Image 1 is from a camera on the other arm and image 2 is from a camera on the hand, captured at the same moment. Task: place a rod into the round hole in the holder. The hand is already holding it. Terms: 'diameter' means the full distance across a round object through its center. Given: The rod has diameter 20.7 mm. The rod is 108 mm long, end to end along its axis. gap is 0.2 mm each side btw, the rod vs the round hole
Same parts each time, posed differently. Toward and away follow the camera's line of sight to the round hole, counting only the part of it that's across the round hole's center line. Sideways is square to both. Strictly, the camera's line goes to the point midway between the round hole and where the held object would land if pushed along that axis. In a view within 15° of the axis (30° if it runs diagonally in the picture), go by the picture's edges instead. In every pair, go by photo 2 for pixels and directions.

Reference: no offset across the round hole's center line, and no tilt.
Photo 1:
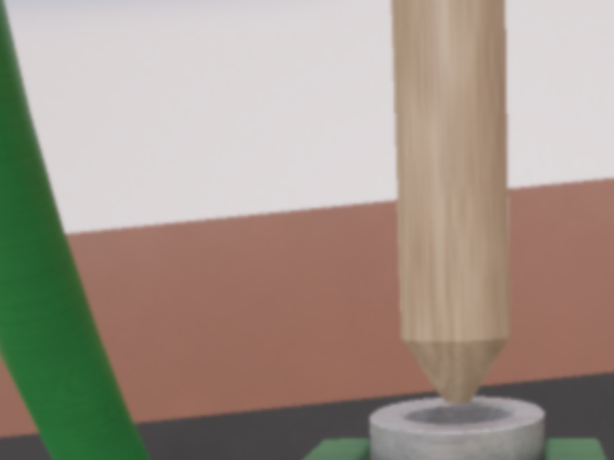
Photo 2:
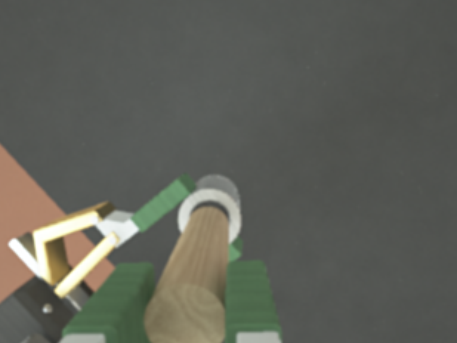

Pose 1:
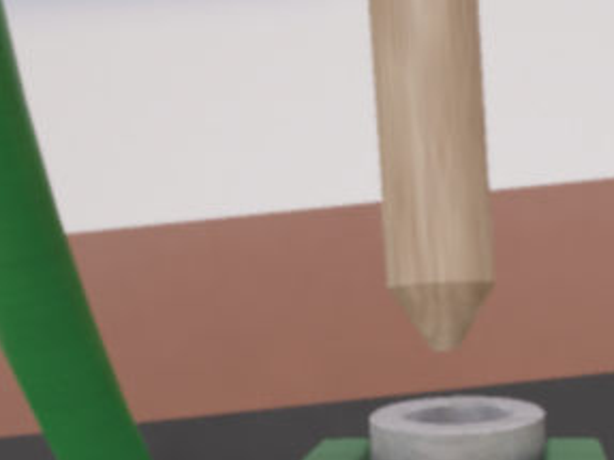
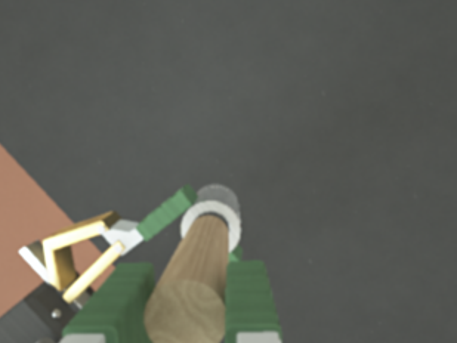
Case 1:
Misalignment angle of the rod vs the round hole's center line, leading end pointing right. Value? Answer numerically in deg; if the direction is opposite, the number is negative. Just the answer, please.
0

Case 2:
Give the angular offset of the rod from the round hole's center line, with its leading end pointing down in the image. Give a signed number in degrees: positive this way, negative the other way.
3

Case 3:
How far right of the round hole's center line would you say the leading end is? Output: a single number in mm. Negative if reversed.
0
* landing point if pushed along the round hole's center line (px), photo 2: [210, 225]

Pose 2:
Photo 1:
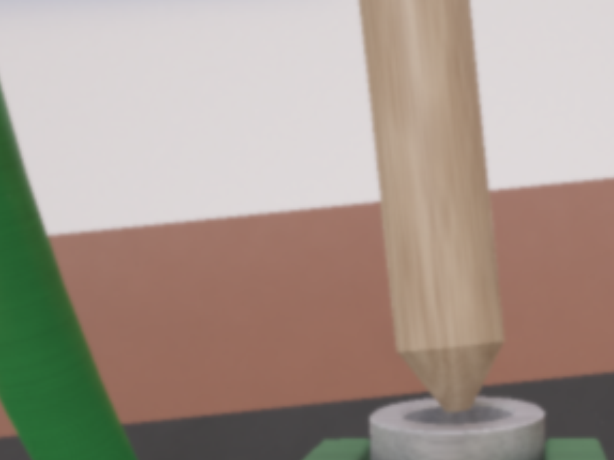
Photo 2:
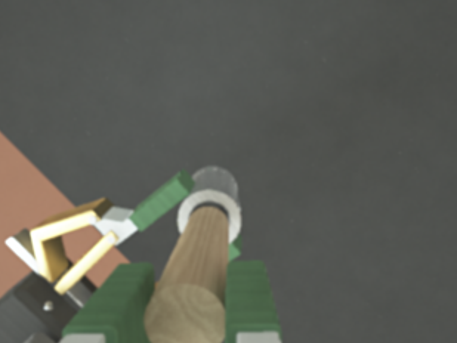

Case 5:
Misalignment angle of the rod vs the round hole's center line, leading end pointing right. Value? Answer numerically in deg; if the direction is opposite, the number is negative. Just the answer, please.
2

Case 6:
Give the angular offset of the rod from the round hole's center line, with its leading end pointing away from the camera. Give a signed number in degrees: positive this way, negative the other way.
5

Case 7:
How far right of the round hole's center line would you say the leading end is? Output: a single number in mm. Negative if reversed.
0
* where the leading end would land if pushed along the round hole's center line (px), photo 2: [209, 221]

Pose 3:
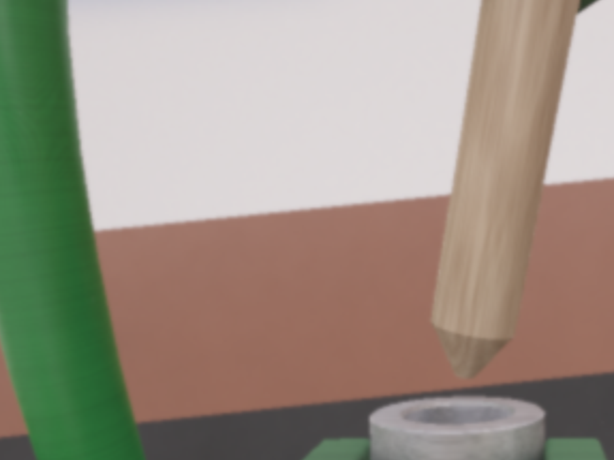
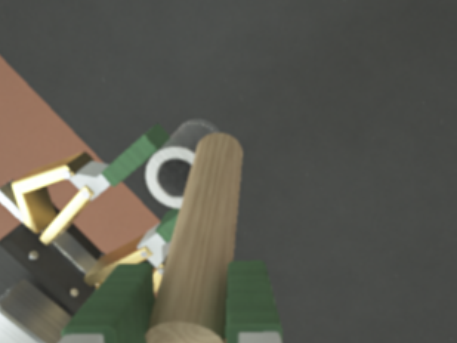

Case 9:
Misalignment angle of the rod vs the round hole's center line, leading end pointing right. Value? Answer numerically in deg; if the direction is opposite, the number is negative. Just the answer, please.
-8

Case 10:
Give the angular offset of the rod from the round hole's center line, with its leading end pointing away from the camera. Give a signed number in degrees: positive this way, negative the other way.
-12

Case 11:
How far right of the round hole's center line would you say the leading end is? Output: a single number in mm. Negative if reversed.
10
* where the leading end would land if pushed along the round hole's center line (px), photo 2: [222, 138]

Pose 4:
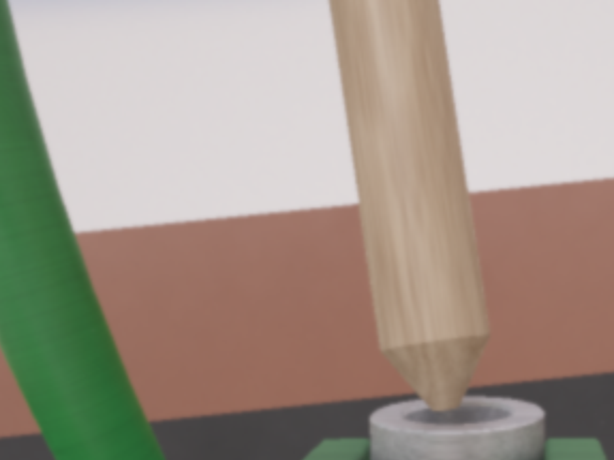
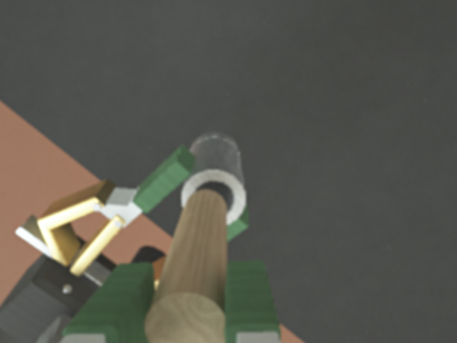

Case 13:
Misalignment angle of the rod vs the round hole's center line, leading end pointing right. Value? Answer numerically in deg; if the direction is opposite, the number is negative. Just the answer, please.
2

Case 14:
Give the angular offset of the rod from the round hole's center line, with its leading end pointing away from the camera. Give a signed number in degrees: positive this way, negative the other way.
10

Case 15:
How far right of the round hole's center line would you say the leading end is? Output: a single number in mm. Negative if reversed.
-4
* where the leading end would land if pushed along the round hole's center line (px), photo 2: [206, 201]

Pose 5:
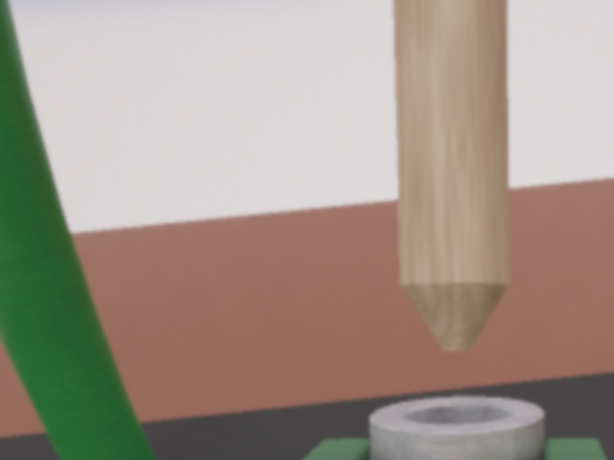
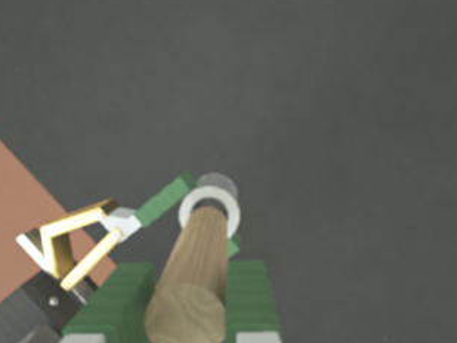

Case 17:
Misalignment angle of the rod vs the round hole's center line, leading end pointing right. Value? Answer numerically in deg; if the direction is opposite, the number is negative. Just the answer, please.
0

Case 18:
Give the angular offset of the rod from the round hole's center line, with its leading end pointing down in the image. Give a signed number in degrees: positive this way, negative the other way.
0

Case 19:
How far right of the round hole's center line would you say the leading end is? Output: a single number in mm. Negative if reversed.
0
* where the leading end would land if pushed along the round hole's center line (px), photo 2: [209, 216]
